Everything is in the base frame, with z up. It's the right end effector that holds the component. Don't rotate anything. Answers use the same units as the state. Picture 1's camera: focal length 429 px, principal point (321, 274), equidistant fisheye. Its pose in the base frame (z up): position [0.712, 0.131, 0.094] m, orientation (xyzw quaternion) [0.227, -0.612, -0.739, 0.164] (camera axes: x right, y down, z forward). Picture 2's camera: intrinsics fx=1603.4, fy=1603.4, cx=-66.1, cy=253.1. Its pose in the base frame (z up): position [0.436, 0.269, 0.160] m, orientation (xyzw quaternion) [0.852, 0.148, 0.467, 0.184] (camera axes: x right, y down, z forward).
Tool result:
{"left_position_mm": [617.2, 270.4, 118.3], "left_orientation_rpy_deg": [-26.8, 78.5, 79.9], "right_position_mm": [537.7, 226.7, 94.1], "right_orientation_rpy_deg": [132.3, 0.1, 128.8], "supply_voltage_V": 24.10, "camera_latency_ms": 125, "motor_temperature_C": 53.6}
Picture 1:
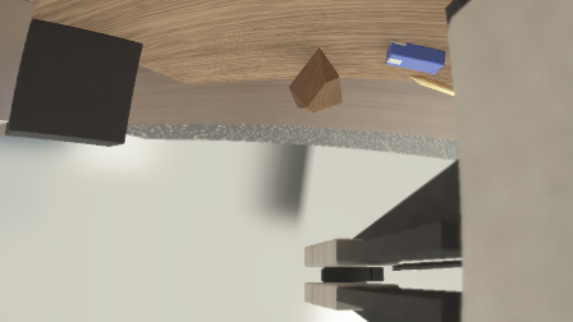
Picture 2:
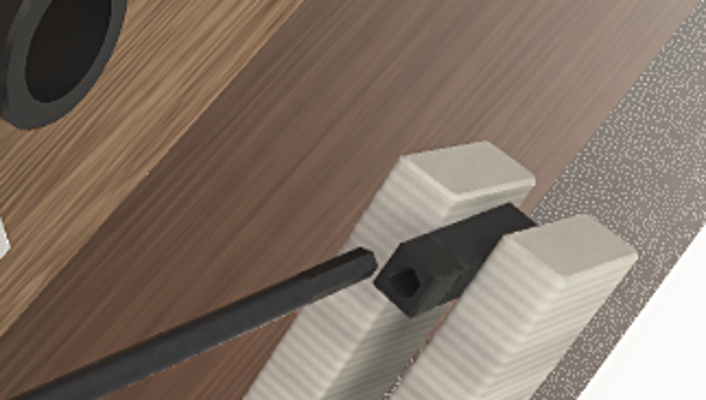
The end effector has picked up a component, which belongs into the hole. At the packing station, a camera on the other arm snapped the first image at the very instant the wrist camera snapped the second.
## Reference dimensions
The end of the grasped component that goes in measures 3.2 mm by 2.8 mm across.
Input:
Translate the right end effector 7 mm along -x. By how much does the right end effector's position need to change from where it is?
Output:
[-7.0, 0.0, 0.0]

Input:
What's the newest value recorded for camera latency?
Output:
125 ms
